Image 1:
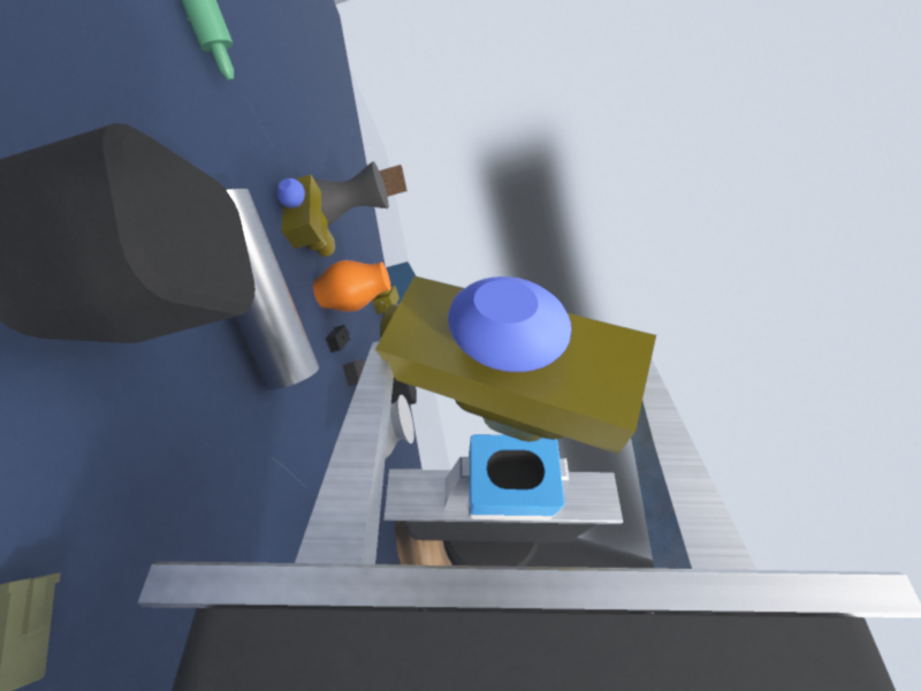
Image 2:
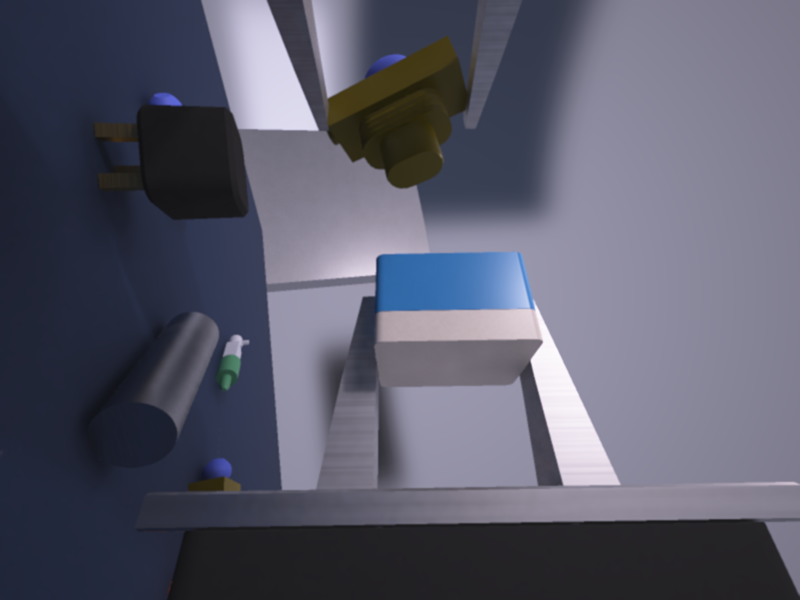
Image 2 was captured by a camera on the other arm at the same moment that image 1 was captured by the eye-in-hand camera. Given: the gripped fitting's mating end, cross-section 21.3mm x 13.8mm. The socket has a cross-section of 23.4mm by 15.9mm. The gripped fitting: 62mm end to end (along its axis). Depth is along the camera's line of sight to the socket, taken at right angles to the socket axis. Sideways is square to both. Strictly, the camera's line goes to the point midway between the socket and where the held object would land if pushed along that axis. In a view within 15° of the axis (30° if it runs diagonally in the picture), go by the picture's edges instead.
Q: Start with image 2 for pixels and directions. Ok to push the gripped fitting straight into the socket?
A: Not yet. Swing the gripped fitting's tail end 9° right and 5° away from the camera, pivoting on its tip. Roll it 22° counterclockwise, as seen from its tail end. Shift the gripped fitting 6 mm right. Then push it straight in.
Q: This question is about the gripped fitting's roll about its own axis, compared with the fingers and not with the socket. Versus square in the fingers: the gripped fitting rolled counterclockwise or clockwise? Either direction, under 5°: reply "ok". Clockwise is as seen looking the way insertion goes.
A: clockwise
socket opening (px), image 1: [515, 469]
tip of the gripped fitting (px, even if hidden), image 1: [516, 415]
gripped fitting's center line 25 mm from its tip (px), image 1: [513, 383]
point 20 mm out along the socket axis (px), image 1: [522, 453]
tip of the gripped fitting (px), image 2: [415, 171]
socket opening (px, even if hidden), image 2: [444, 285]
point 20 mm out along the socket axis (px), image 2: [439, 231]
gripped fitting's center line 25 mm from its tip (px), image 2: [402, 125]
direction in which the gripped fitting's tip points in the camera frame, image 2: [0.18, 0.87, -0.47]
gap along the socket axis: 50 mm
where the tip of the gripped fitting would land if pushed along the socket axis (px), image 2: [421, 288]
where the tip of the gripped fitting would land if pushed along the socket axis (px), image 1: [500, 465]
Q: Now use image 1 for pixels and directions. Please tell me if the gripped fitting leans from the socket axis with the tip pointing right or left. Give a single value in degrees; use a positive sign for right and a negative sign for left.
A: 7
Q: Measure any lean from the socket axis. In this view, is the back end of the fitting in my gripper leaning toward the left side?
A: Yes
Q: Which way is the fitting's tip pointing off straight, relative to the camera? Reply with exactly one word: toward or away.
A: away
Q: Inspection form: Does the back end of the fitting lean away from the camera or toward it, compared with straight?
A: The back end leans 8° toward the camera.
